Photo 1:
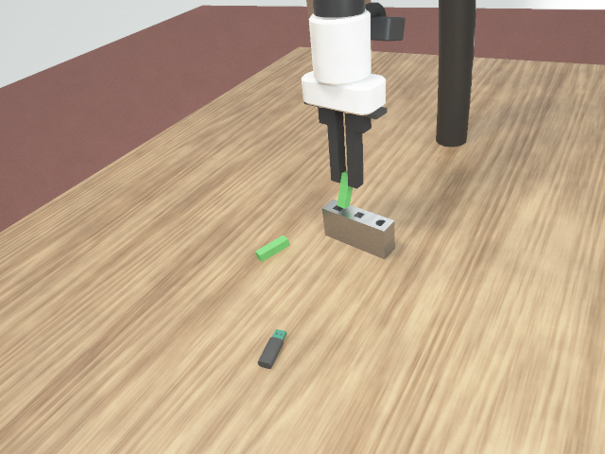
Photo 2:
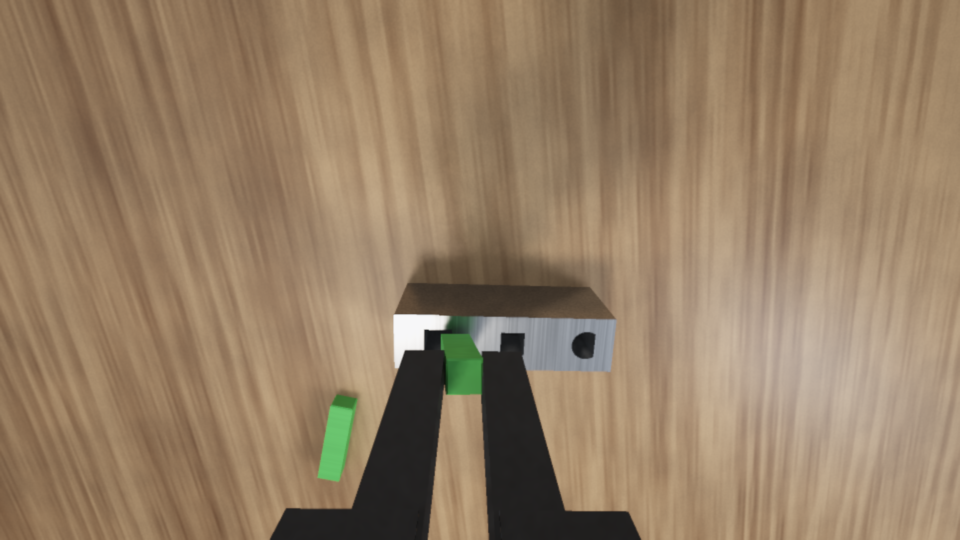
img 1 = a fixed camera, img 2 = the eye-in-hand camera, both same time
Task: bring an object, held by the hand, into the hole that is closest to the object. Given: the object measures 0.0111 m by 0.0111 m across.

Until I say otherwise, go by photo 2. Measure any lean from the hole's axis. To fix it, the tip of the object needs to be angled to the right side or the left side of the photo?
It needs to be angled to the right side.
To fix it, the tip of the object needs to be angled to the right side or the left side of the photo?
It needs to be angled to the right side.
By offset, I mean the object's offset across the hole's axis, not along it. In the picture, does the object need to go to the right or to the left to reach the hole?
It needs to go to the left.
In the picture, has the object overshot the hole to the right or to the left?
It has overshot to the right.
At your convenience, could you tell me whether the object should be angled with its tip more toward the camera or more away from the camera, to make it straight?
Toward
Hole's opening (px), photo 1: [338, 207]
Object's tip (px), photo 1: [343, 206]
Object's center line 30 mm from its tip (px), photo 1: [346, 183]
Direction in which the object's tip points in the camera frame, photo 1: [-0.10, 0.86, 0.50]
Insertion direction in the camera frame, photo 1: [0.12, 0.79, 0.60]
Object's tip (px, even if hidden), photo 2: [454, 347]
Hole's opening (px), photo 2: [437, 342]
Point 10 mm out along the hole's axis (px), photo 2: [436, 353]
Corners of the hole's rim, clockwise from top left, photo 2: [423, 329], [452, 329], [451, 355], [423, 355]
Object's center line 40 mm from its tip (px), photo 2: [463, 373]
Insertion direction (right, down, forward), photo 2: [-0.02, -0.27, 0.96]
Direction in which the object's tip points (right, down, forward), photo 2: [-0.12, -0.04, 0.99]
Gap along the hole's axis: 5 mm
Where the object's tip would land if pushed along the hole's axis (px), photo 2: [455, 342]
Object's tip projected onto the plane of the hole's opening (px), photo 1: [343, 209]
